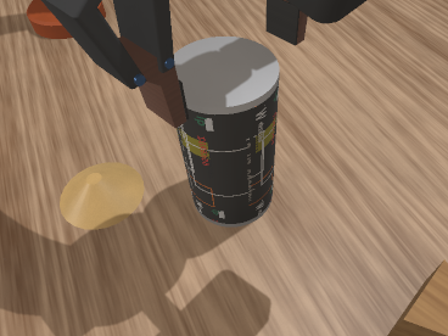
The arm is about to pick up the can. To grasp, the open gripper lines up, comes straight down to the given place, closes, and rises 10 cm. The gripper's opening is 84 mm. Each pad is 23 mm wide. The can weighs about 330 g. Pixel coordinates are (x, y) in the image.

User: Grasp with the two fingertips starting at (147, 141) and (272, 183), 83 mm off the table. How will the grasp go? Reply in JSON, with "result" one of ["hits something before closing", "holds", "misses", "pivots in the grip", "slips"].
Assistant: {"result": "slips"}
